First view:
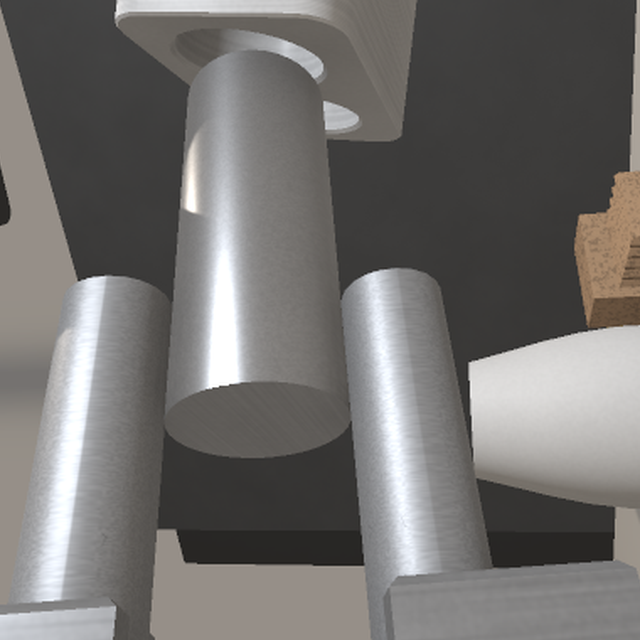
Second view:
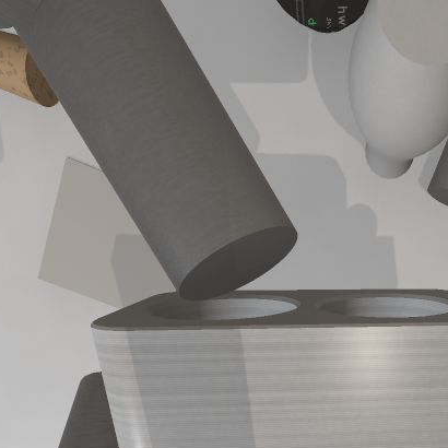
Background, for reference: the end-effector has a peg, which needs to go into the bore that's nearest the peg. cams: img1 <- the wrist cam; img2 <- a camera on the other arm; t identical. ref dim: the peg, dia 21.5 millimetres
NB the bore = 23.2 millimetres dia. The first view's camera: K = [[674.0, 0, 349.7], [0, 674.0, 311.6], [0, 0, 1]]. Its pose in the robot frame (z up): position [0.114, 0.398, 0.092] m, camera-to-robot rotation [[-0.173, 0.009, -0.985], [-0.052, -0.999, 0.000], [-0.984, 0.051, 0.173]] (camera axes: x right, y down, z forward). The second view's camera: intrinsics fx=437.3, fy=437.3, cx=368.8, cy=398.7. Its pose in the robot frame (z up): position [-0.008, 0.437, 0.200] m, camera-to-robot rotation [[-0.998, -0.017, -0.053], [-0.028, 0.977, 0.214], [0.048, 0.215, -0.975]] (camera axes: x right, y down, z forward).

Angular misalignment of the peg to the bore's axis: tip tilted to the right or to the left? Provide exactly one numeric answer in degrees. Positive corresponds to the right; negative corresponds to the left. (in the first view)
-4
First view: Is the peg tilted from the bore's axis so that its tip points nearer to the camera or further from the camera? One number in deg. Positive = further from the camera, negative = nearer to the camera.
34
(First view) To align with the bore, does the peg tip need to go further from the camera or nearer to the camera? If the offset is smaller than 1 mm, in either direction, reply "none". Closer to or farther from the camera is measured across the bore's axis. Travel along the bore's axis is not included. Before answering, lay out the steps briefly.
The first view: tip at (256, 107), bore at (249, 62)
The second view: tip at (240, 265), bore at (226, 305)
Let g be the gap along the axis, d the offset away from the first view's camera, and s the offset to the right in the first view
s ≈ 1.8 mm
In the first view it looks 6.6 mm out along the axis: 0.94 g + 0.33 d = 6.6
In the second view it looks 2.9 mm across the axis (right is positive): 0.81 d + 0.58 s = 2.9
Solving: g = 6.2 mm, d = 2.3 mm
So: nearer
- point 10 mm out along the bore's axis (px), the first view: (242, 125)
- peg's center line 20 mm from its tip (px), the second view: (174, 155)
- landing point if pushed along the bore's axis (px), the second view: (244, 304)
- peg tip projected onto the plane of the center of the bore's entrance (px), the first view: (260, 69)
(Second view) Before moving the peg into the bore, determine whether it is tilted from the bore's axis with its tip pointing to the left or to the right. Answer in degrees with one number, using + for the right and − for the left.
25
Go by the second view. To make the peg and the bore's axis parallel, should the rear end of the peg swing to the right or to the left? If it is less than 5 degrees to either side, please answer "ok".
right
